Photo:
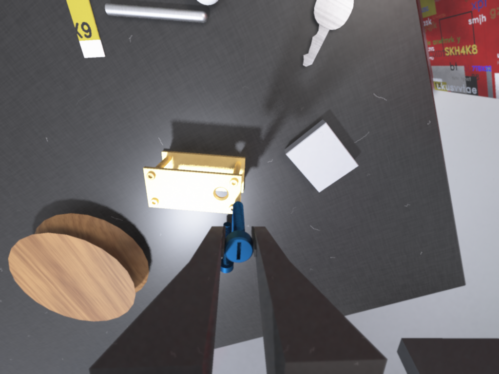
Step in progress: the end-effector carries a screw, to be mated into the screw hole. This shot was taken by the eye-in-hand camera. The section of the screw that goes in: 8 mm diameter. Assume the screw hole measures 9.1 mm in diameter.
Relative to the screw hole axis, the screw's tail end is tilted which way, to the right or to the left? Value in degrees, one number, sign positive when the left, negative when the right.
-4

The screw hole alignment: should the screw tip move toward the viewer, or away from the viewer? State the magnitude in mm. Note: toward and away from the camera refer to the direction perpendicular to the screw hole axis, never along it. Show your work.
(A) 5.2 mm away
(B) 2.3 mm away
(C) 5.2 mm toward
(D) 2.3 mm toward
Tip at (238, 205), screw hole at (220, 193)
Gap along the axis ≈ 2.3 mm
Pushed straight in, it lands at (238, 204)
Its miss has a component of 6.0 px away from the viewer
Scale that way ≈ 1.15 px/mm
Offset = 6.0 / 1.15 = 5.2 mm
So: C

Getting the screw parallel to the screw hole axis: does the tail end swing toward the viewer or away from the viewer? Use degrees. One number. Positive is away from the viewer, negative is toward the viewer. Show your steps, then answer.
Tip at (238, 205)
50 mm back along its center line: (238, 243)
If it were straight, that would be at (229, 254)
The difference has a component of 12.2 px toward the viewer
At about 1.4 px/mm, that's 12.2 / 1.4 = 8.7 mm
Its tail end leans asin(8.7 / 50) = 10° that way, so its tip points away from the viewer
So: 10

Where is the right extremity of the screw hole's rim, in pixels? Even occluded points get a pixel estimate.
(226, 195)

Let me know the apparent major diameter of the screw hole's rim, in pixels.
12

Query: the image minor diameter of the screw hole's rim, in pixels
11

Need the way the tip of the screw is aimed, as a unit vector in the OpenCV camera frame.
[-0.06, -0.30, 0.95]

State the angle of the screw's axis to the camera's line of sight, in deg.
24

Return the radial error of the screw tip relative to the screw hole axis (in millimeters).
15.3
